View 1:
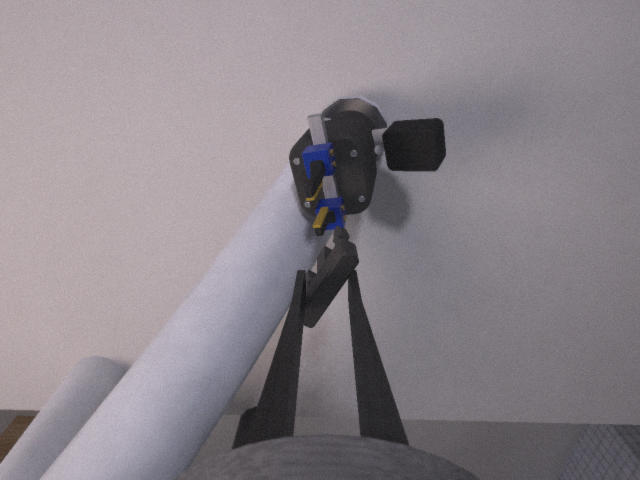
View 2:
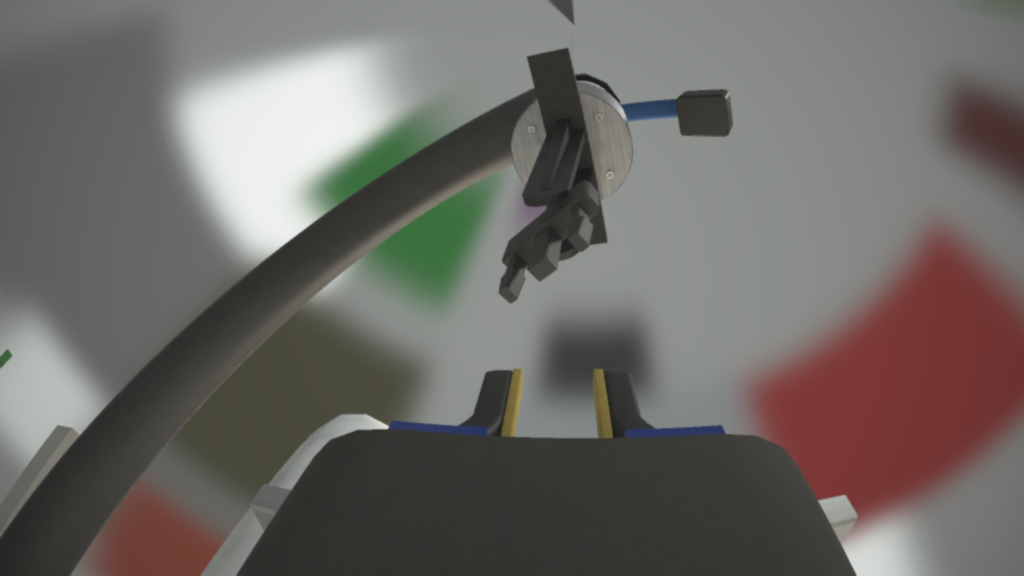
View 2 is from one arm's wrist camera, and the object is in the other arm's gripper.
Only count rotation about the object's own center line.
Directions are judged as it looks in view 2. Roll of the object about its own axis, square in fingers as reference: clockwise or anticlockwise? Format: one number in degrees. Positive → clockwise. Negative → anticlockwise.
-30
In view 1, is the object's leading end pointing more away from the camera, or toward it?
Away
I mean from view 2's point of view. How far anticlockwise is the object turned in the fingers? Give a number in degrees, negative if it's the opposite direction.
30
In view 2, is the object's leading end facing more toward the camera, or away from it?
Toward
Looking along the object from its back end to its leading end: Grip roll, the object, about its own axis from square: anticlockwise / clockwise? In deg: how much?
30 degrees clockwise
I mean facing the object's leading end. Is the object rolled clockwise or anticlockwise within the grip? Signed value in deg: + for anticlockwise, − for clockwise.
30
